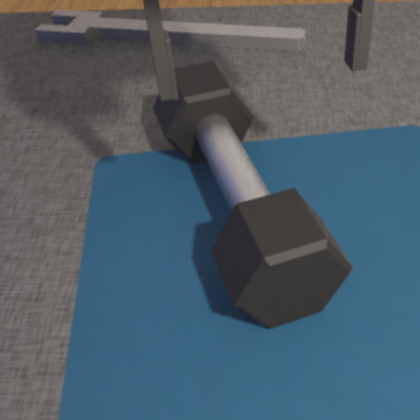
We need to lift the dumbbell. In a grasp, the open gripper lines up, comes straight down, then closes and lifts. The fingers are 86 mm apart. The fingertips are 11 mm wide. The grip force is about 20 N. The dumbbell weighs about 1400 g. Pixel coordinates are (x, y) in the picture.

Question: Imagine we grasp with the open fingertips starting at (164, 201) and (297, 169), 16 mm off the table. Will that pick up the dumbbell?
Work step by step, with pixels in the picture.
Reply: Way in: clear.
The fingers overlap it by 24 mm from their tips.
Width at the pads: 24 mm
Once gripped, the pads press on it head-on.
Weight: about 1400 g
Center of mass: (235, 174), 4 mm horizontally from the middle of where it's gripped
The pads can hold that.
Answer: Yes
